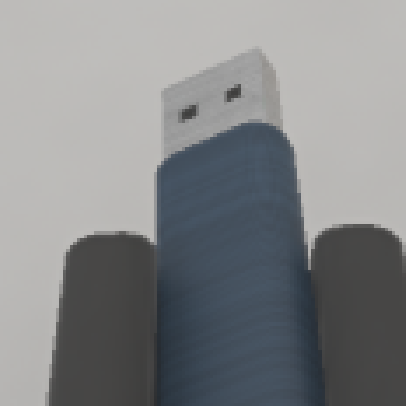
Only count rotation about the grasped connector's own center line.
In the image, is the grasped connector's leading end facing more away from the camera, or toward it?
away
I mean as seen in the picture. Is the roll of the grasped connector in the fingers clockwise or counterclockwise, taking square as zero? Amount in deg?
counterclockwise, 27 degrees
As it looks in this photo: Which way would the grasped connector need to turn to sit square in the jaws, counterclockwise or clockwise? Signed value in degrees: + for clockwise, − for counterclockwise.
27
